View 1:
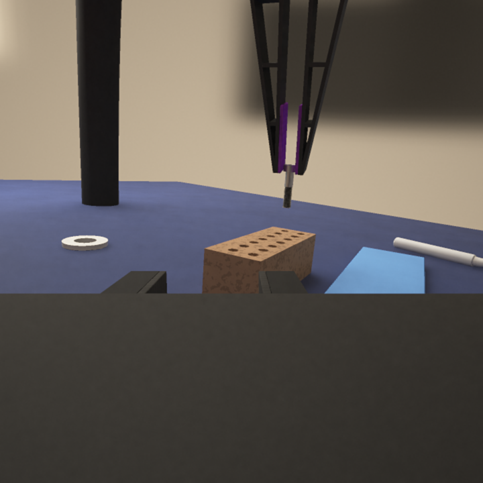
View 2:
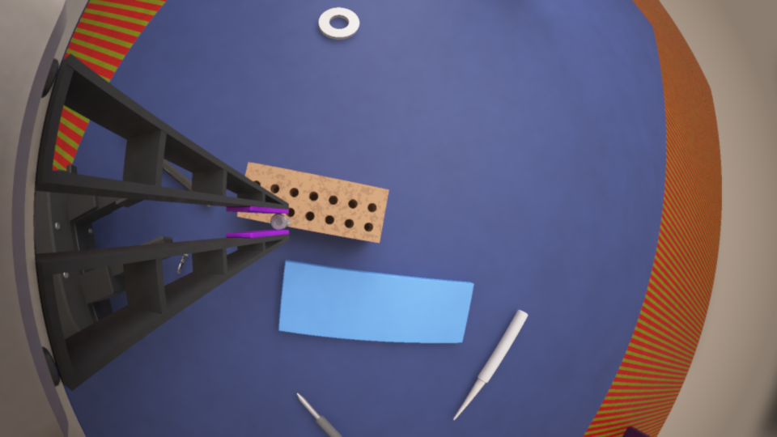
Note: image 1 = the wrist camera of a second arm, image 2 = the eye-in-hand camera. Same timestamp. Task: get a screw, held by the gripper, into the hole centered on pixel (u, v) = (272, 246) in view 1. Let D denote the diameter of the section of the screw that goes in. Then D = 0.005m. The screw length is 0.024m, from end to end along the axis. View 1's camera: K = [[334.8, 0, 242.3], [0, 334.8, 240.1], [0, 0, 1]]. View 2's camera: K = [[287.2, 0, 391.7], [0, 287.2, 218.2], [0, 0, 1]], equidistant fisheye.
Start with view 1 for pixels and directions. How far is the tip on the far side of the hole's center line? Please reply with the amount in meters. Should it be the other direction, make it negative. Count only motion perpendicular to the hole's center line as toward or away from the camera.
-0.0009
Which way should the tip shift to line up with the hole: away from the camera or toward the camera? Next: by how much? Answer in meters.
away, 0.0009 m
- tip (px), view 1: x=286, y=207
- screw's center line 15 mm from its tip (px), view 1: x=289, y=181
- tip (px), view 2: x=286, y=222
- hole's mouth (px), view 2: x=290, y=212
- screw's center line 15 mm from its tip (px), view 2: x=281, y=222
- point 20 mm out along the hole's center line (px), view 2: x=286, y=211
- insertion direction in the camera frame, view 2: [-0.25, 0.01, 0.97]
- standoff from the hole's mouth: 0.0243 m
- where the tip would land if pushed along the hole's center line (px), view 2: x=290, y=222
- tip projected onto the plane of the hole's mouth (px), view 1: x=282, y=247
